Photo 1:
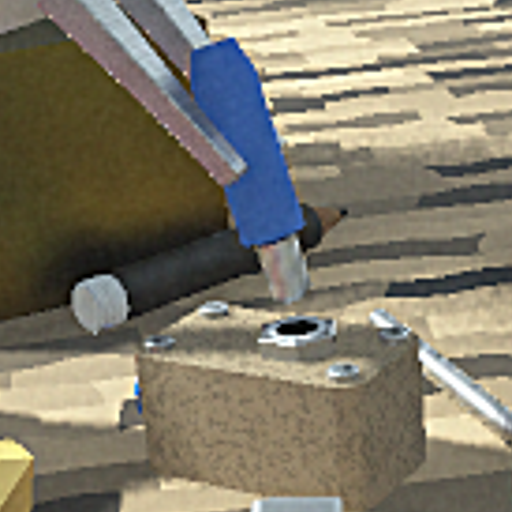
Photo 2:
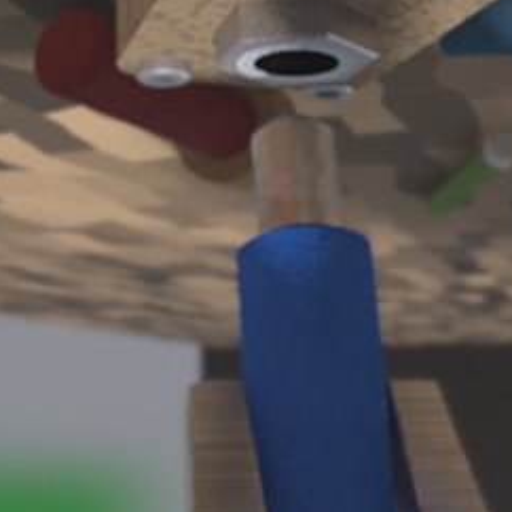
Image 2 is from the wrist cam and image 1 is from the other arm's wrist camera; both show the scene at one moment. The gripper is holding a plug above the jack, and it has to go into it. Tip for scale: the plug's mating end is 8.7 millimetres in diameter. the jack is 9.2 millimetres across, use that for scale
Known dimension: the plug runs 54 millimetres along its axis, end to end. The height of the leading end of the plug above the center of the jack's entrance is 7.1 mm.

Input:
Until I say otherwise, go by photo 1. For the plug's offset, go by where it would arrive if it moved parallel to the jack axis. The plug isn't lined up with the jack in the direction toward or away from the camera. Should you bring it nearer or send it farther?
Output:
Farther
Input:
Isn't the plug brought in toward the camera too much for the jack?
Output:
Yes
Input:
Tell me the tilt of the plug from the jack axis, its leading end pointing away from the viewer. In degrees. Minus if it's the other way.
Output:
-7
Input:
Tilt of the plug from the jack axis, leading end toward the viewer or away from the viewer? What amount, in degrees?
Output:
7 deg toward
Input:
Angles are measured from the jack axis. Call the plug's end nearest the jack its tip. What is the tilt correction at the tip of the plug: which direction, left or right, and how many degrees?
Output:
Left, 12°
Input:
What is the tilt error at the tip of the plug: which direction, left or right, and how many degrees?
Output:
Right, 12°
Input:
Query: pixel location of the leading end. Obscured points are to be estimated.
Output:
(294, 297)
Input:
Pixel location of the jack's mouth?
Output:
(297, 328)
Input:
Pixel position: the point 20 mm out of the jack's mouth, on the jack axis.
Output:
(288, 237)
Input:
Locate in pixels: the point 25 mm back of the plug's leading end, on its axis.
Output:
(257, 182)
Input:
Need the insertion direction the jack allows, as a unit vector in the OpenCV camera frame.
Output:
[0.08, 0.91, 0.41]
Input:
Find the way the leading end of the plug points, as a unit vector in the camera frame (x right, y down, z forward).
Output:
[0.30, 0.91, 0.28]
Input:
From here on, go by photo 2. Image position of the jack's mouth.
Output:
(296, 63)
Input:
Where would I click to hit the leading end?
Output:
(291, 128)
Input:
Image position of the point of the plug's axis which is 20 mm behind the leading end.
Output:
(308, 309)
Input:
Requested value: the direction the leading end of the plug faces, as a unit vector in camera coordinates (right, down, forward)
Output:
[0.00, -0.95, 0.31]
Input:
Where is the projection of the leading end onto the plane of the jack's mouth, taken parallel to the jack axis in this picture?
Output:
(289, 64)
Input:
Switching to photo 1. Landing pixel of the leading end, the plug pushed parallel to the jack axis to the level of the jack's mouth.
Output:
(297, 329)
